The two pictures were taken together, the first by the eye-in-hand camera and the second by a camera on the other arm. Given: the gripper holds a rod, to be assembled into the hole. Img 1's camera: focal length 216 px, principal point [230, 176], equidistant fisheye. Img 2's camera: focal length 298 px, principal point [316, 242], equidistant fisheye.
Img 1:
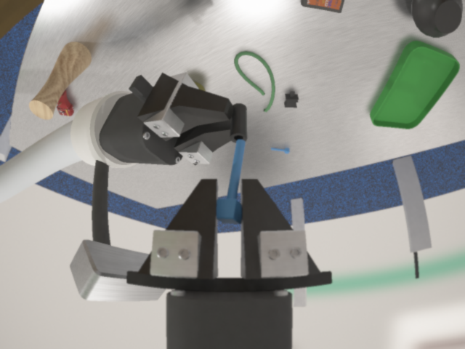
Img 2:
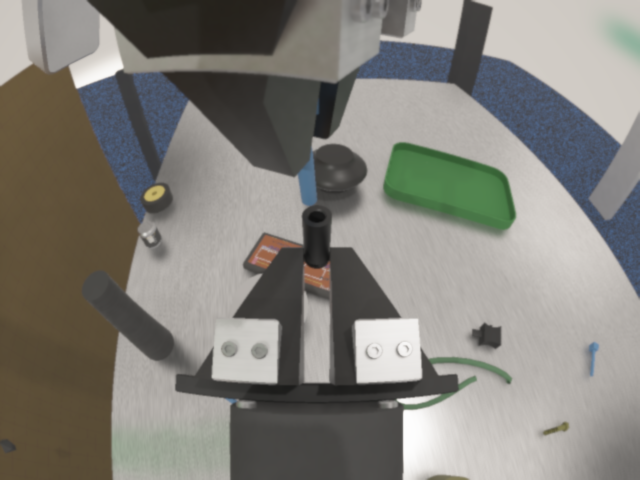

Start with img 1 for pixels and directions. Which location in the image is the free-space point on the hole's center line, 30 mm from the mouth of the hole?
[237, 189]

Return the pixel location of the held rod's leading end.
[240, 142]

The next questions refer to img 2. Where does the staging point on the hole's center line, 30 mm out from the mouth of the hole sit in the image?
[316, 131]

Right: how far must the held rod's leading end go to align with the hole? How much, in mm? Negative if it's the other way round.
2.3

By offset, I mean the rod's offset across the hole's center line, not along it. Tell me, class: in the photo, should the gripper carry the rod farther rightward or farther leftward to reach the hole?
It should carry it farther rightward.

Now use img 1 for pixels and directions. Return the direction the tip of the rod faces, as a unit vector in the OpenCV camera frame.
[0.16, -0.89, 0.43]

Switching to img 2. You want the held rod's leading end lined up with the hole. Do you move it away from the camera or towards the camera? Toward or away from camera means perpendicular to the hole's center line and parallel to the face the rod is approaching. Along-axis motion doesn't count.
towards

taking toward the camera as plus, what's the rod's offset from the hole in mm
-2.5 mm

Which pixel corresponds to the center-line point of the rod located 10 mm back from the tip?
[306, 176]

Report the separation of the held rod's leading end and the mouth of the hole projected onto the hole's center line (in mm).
4.5 mm

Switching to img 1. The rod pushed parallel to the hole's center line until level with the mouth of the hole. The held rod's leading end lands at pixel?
[241, 135]

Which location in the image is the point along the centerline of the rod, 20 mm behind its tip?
[235, 176]

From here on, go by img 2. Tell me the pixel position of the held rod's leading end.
[309, 199]

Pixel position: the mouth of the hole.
[316, 215]

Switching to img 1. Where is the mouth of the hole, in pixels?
[238, 138]

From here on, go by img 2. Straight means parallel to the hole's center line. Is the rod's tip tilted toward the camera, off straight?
No.

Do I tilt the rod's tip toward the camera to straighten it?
Yes.

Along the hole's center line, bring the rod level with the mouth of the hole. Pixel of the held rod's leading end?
[309, 210]
